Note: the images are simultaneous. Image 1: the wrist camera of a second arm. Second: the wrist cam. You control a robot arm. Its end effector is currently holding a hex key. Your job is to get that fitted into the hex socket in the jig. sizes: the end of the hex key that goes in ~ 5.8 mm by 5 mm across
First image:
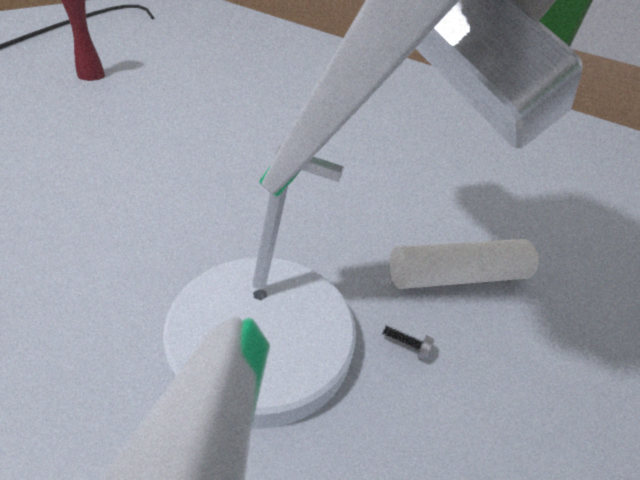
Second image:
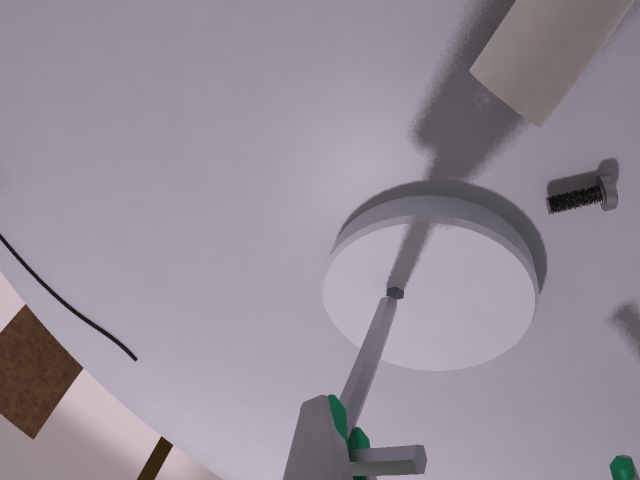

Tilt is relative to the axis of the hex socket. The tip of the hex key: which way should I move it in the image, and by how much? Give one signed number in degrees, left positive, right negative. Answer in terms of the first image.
-8°
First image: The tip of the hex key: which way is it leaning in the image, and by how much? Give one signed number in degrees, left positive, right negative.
8°
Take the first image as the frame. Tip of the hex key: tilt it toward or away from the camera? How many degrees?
Away, 9°
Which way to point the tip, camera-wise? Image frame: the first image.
Away from the camera.
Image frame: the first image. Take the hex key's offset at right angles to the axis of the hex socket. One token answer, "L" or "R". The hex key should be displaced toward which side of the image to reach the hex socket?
R
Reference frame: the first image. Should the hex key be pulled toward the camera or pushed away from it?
pulled
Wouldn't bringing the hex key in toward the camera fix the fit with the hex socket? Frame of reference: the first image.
Yes
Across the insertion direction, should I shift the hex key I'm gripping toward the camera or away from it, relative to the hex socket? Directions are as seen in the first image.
I should shift it toward the camera.
